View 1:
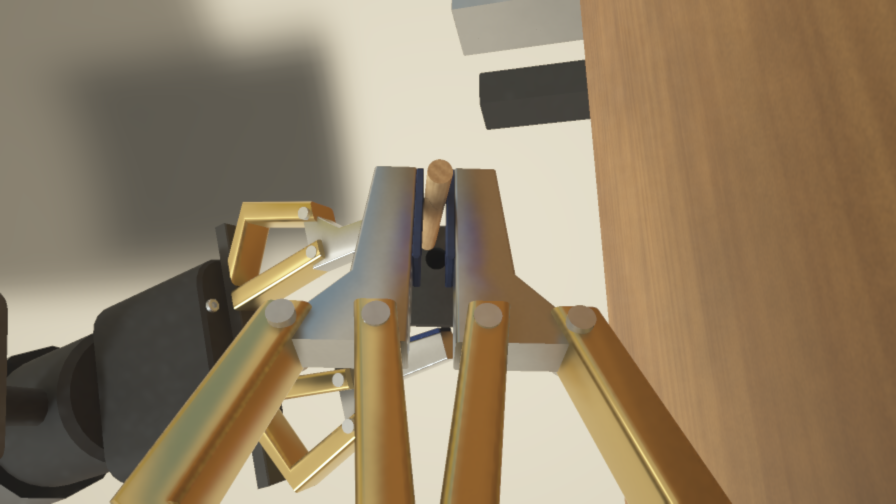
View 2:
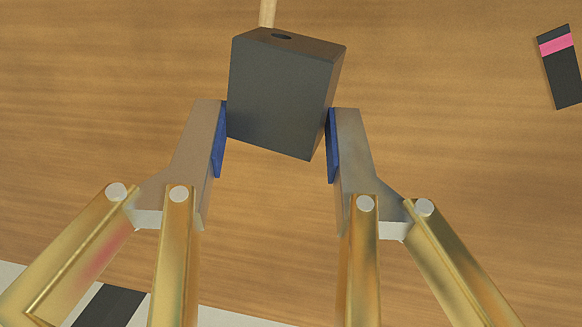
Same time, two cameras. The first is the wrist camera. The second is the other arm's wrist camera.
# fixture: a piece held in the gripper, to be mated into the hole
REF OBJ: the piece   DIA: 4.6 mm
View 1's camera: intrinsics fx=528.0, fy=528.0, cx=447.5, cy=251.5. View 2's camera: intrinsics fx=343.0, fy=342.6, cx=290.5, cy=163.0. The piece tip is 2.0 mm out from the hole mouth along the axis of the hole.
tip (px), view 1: (427, 242)
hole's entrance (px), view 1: (436, 258)
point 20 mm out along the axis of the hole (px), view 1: (430, 248)
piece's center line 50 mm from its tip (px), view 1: (437, 185)
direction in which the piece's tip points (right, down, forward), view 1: [-0.08, 0.20, 0.98]
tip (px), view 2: (265, 27)
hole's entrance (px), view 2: (281, 36)
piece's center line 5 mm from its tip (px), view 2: (267, 8)
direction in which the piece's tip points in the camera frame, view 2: [-0.15, 0.91, 0.39]
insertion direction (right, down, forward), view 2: [-0.18, 0.84, 0.52]
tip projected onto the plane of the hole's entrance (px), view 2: (264, 34)
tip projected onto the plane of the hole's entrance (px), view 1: (428, 243)

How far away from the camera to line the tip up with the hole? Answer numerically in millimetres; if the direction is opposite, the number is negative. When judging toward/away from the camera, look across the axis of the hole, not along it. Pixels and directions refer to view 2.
1.2

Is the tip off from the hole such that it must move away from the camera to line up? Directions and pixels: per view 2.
yes

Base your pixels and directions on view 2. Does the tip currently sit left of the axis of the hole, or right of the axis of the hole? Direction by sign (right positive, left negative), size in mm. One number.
-5.0

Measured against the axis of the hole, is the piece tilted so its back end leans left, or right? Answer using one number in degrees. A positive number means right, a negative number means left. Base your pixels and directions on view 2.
-1

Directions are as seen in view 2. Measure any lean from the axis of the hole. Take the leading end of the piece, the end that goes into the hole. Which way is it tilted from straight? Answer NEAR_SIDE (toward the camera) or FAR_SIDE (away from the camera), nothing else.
NEAR_SIDE

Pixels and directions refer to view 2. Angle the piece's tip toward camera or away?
away

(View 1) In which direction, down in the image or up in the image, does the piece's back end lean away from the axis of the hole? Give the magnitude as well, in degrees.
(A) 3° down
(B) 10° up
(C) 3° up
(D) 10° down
C

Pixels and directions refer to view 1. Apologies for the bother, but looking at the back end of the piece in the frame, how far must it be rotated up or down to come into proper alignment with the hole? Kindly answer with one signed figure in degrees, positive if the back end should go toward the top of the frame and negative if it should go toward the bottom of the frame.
-3°

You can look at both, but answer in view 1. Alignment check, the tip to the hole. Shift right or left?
right

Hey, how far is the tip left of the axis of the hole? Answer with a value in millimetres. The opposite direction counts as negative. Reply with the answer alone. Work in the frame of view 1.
2.5
